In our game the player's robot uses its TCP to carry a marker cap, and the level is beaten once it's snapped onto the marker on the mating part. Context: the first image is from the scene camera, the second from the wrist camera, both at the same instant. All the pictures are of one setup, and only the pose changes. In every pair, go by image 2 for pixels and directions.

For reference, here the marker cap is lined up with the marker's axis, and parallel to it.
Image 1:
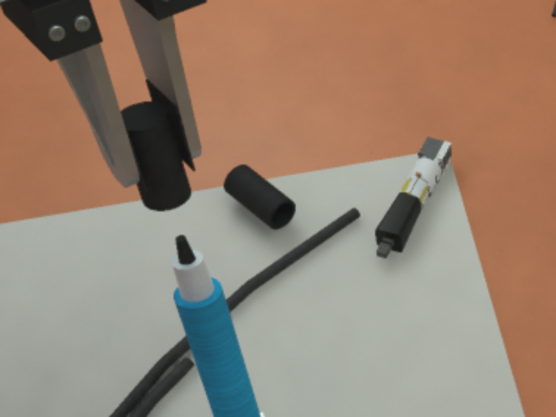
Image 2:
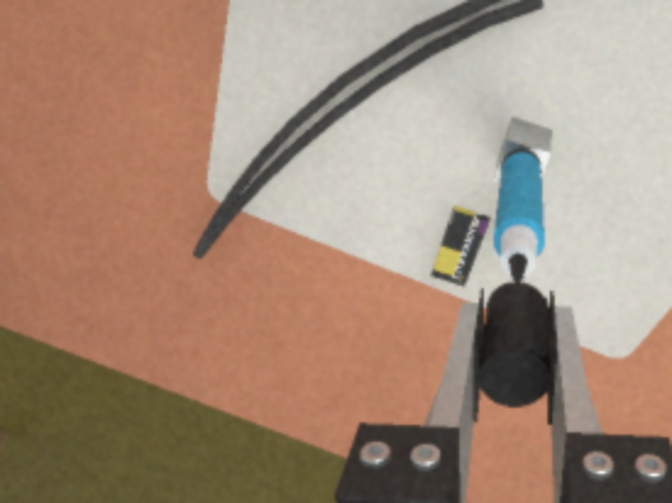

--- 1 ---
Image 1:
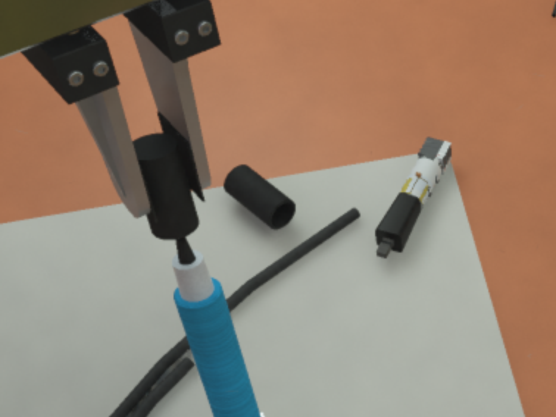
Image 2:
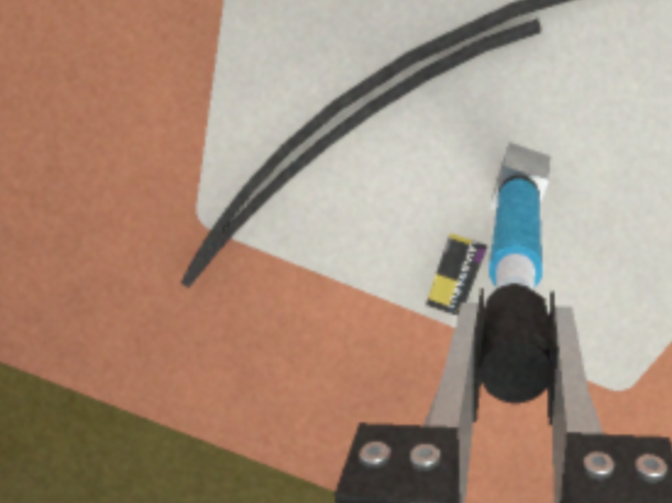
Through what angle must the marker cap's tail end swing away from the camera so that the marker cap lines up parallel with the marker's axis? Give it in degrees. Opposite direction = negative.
2

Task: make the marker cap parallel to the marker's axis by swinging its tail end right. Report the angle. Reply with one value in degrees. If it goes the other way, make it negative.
-2

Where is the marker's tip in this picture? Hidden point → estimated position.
(514, 308)

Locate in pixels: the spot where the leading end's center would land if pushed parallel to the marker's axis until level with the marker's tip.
(514, 303)

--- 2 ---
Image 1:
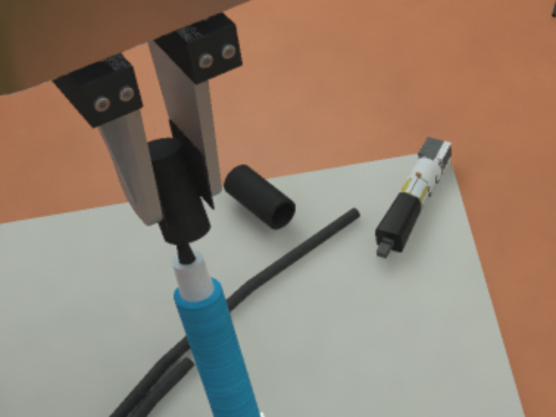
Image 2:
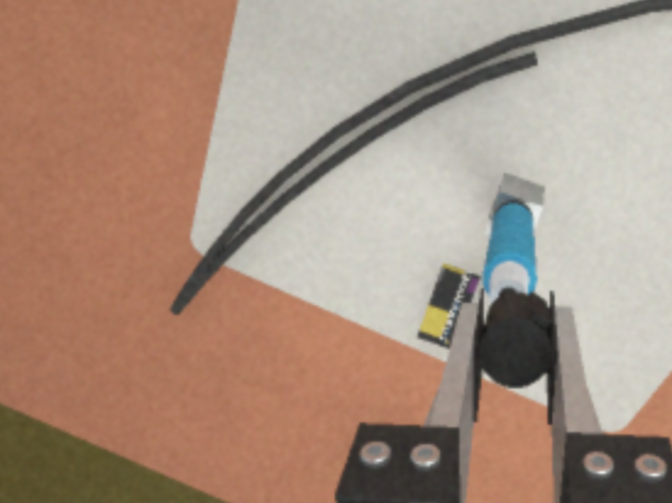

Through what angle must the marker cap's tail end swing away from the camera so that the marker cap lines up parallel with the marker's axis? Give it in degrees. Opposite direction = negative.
10

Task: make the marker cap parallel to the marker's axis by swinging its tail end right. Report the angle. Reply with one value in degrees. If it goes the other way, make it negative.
0

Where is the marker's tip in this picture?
(507, 308)

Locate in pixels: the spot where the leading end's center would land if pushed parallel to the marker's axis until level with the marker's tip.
(515, 316)

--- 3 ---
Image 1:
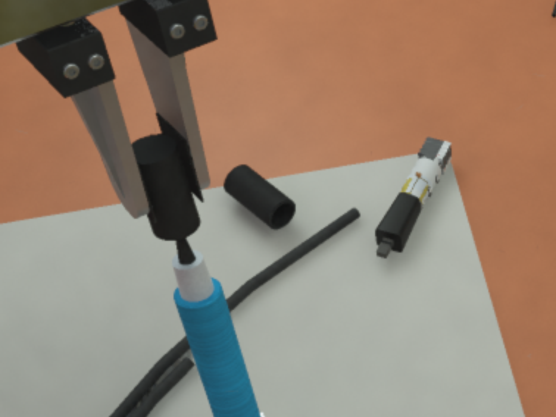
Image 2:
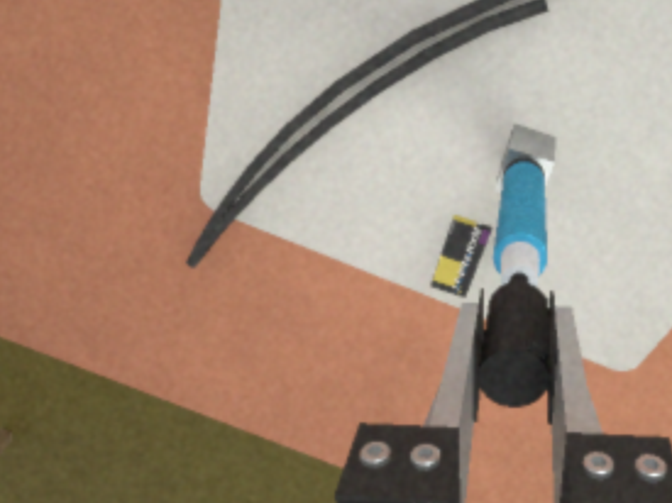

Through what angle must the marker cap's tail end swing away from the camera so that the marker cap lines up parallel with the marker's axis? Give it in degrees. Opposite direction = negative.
0

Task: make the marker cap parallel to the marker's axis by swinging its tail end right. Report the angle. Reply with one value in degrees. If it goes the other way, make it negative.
1

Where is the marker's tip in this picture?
(518, 297)

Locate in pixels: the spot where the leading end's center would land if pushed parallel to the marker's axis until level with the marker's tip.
(518, 297)

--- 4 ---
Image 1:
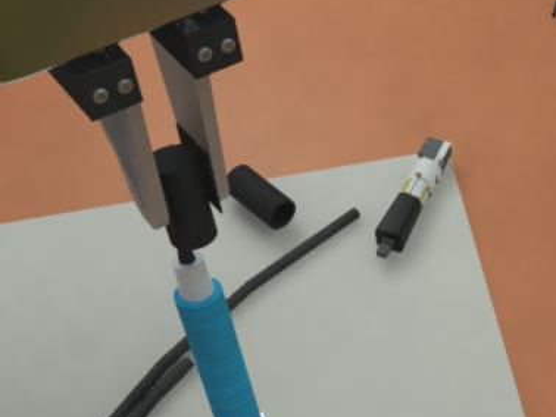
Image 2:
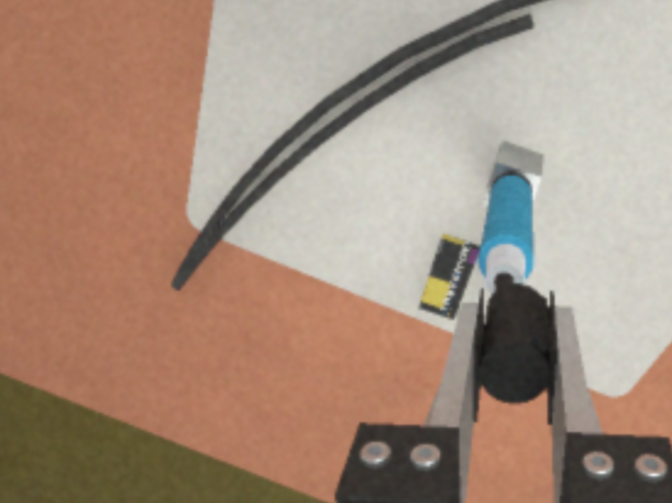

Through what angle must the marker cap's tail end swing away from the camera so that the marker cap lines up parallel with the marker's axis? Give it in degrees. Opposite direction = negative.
0

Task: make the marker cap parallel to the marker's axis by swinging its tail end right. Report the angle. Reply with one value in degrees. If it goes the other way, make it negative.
0

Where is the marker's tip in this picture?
(503, 296)

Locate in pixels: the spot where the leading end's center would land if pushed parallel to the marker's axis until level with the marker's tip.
(516, 308)

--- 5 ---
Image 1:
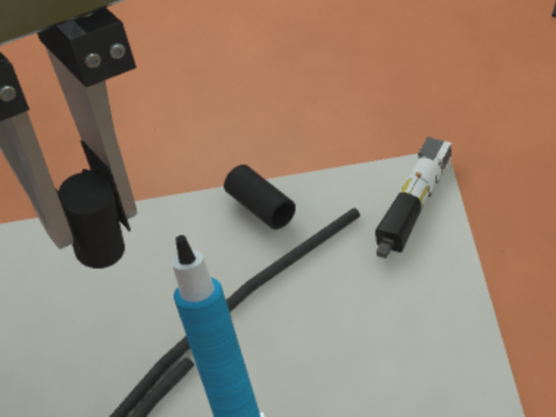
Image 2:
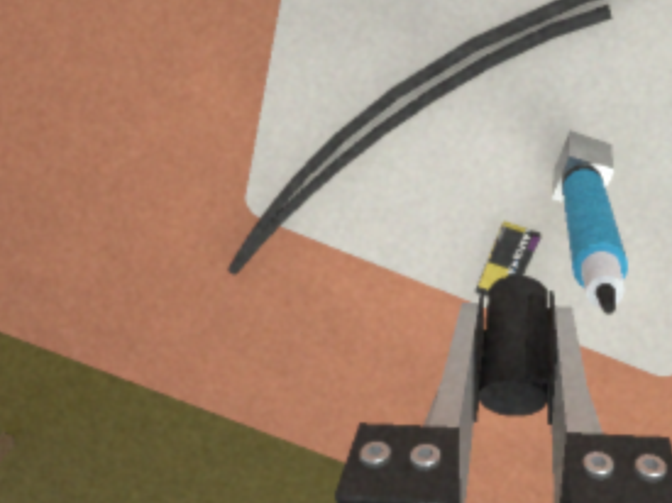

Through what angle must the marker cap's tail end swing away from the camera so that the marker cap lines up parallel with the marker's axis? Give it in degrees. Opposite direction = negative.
-20

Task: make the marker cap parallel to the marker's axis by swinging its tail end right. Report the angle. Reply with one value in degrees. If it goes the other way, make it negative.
4

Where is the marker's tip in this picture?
(608, 308)

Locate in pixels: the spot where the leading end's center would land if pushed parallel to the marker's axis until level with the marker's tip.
(518, 285)
